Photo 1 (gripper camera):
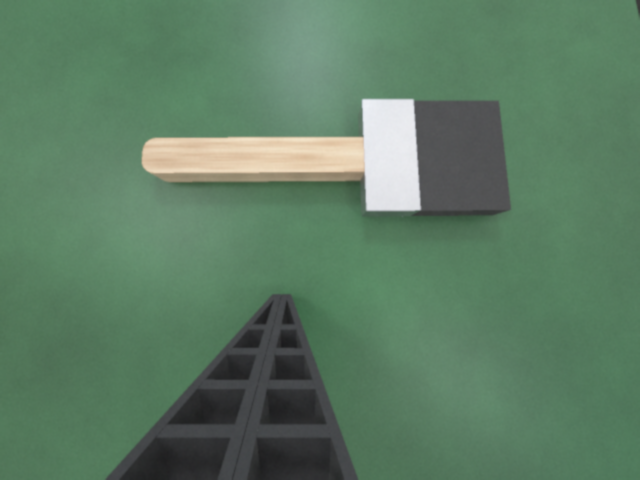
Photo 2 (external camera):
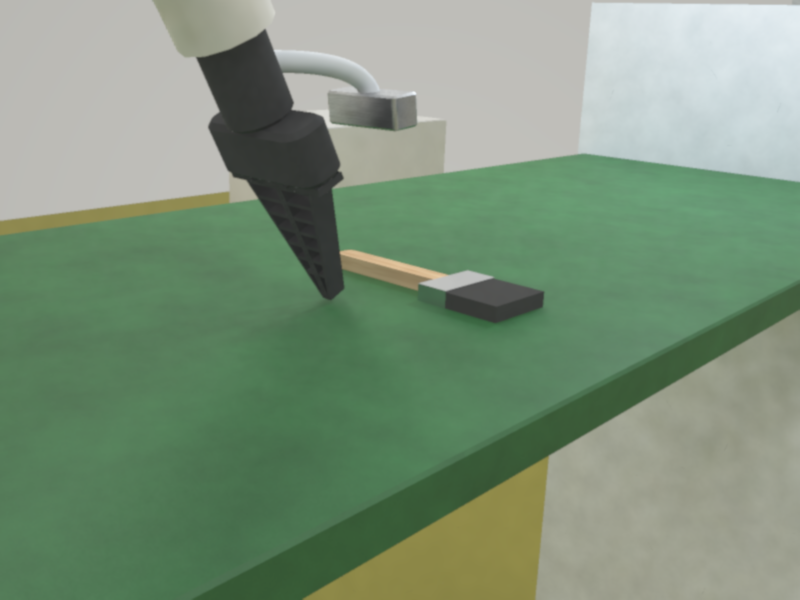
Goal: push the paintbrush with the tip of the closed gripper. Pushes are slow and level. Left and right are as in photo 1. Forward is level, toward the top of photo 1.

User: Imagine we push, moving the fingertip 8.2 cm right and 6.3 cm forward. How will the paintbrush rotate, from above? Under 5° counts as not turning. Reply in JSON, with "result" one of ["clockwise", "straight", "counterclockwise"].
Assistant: {"result": "counterclockwise"}
